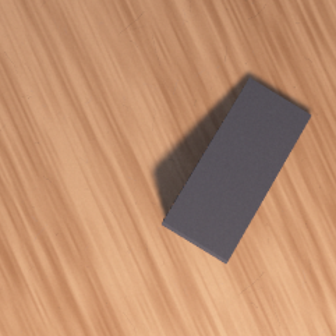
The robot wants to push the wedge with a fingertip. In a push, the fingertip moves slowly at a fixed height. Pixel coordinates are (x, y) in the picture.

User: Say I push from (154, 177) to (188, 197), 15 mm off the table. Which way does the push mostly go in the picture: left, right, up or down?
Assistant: right

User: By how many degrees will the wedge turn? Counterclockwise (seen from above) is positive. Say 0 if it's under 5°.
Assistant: 10
